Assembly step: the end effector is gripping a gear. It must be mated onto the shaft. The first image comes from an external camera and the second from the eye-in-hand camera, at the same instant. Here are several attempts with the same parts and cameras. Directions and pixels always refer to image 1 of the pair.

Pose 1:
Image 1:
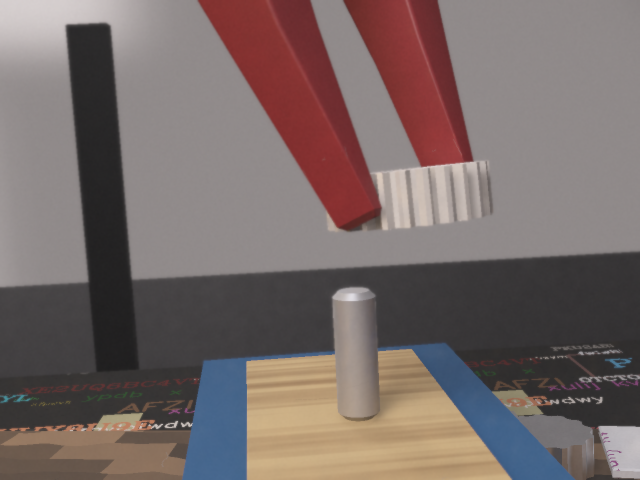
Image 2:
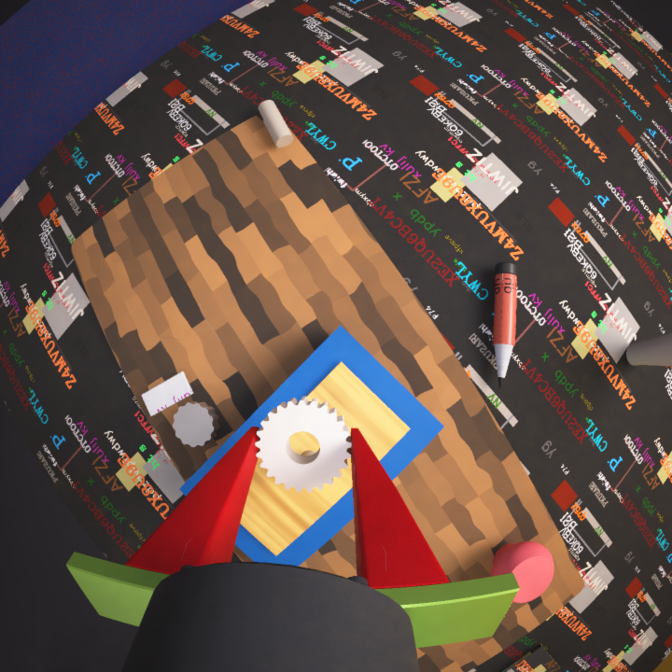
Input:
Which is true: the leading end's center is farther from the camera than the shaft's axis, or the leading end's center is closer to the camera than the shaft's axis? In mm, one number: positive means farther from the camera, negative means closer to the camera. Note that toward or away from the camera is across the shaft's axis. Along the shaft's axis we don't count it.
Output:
-13
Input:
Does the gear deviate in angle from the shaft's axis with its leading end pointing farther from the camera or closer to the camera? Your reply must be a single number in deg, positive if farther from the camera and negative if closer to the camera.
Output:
-2.8
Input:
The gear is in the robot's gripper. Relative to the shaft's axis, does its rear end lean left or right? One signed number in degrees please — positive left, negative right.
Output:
+3.6

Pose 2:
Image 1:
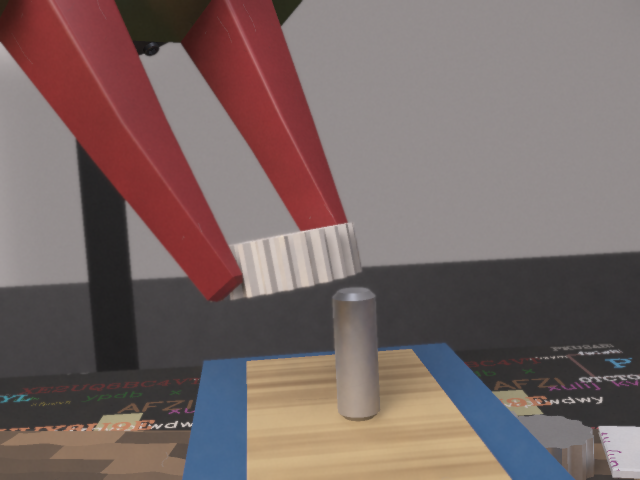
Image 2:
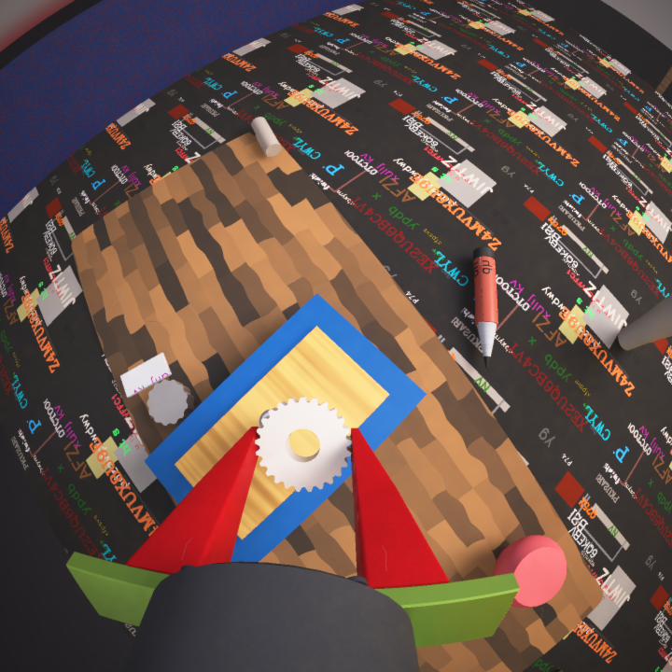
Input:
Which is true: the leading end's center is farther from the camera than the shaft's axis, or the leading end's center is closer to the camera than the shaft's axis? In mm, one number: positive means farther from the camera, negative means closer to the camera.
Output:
-6
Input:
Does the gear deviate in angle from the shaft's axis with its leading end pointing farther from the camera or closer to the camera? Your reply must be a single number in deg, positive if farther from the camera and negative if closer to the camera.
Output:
-6.5
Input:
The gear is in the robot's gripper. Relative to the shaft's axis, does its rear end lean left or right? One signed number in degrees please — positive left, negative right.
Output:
+7.7

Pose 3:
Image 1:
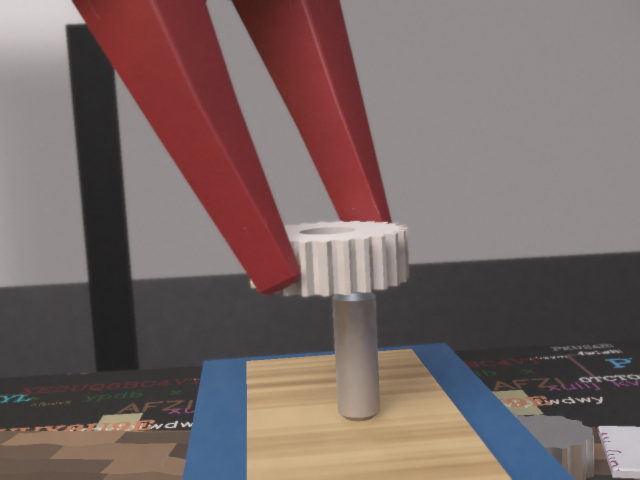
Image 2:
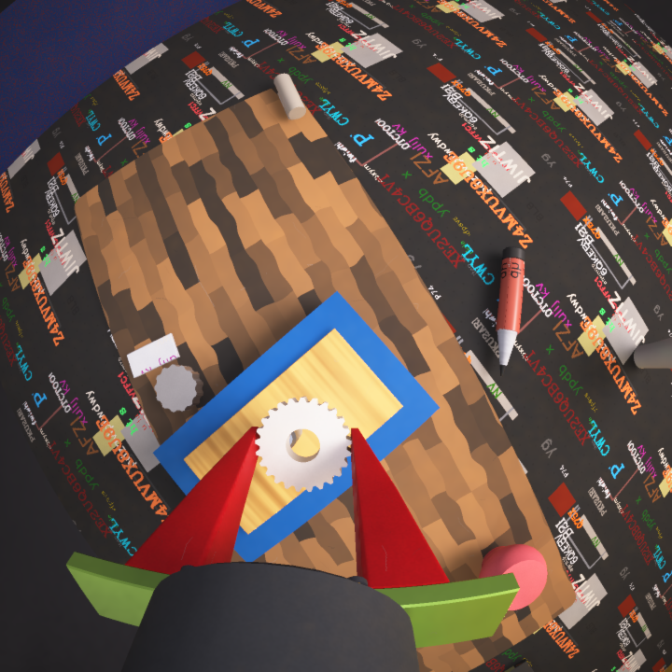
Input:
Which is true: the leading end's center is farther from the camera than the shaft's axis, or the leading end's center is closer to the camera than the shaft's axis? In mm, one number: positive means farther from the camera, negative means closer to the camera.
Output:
-8
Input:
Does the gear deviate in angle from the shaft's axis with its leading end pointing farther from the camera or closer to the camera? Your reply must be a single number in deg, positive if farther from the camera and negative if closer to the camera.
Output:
0.0
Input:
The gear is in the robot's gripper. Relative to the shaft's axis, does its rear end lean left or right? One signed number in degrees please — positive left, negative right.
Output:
0.0

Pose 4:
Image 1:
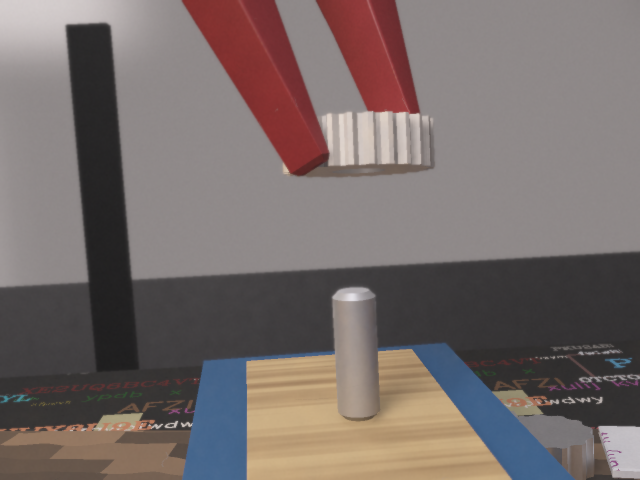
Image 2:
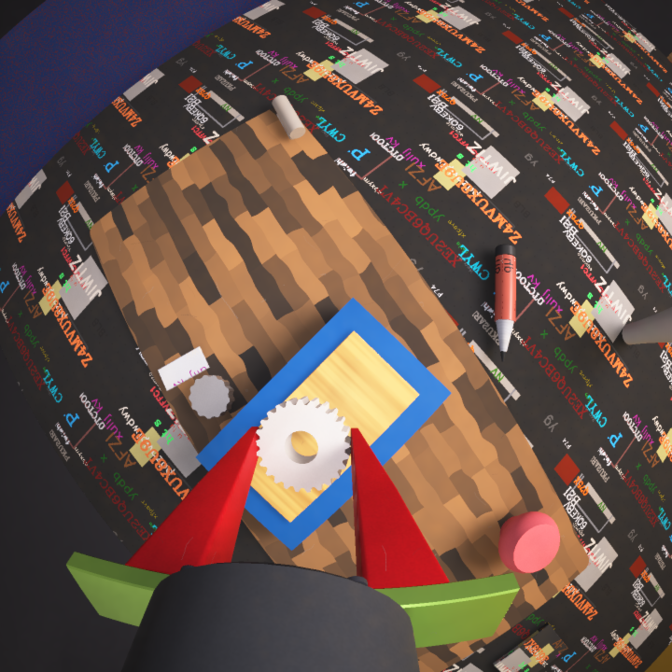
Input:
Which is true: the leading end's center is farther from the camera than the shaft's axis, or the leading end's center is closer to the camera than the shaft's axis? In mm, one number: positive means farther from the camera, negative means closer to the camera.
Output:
+4
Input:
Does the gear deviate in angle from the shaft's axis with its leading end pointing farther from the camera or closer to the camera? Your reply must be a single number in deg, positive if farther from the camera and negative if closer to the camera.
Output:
-7.9
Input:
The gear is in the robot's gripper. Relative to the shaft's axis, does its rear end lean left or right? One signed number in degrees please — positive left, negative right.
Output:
-0.4
